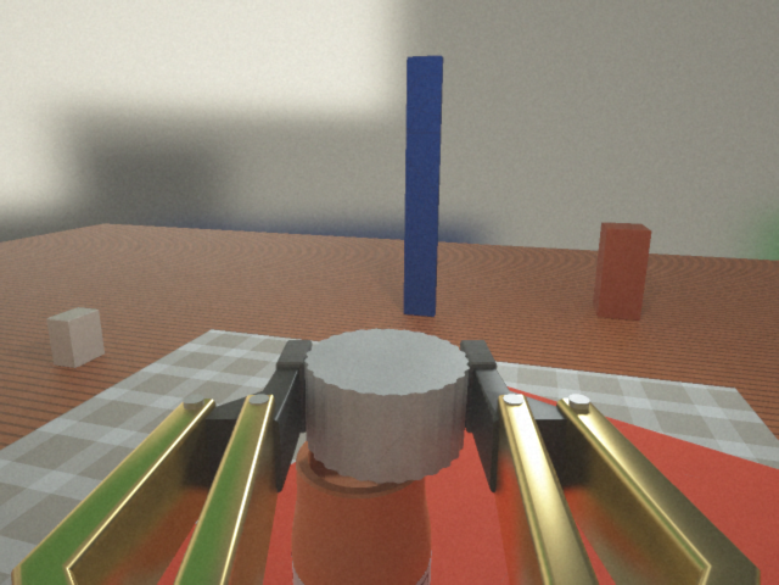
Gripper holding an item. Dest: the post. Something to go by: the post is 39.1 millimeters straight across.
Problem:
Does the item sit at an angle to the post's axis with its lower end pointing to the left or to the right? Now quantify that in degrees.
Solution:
Left, 1 degree
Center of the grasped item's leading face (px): [385, 433]
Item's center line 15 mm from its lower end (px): [386, 386]
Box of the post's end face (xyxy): [298, 421, 423, 494]
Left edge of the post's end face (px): [299, 454]
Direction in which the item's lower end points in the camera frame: [-0.03, 0.97, 0.25]
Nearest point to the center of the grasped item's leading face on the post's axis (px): [361, 430]
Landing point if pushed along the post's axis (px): [385, 456]
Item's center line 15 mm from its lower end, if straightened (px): [385, 386]
